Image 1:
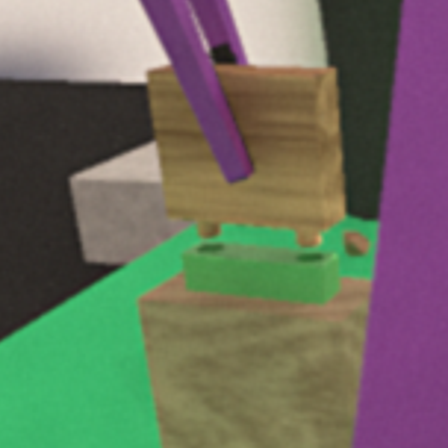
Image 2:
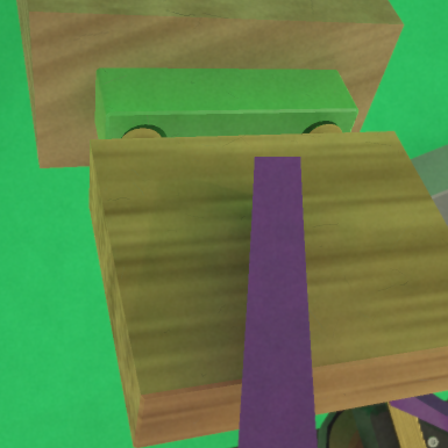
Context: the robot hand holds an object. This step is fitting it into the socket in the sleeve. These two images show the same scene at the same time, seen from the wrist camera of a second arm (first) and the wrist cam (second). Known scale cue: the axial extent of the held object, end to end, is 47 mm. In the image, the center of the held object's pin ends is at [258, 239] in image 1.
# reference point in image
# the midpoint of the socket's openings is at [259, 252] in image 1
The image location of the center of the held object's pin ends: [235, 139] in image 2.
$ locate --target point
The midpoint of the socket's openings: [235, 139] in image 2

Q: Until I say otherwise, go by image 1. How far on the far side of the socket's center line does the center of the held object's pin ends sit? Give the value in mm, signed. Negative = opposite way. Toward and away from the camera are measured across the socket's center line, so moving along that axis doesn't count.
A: +2.9
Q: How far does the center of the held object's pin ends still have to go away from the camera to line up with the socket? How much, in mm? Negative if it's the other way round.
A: -2.9
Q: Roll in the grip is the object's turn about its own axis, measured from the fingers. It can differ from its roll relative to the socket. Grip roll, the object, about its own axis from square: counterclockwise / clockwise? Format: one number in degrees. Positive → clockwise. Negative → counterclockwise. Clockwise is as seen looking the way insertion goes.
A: +13.5
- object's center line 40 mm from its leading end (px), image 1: [243, 96]
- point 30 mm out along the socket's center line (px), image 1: [247, 146]
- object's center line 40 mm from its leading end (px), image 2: [312, 345]
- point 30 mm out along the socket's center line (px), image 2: [287, 280]
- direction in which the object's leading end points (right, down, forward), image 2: [-0.29, -0.79, 0.54]
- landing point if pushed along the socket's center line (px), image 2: [231, 127]
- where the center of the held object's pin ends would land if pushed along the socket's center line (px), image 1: [259, 249]
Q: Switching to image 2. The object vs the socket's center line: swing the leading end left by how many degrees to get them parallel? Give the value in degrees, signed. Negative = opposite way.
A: 0.0
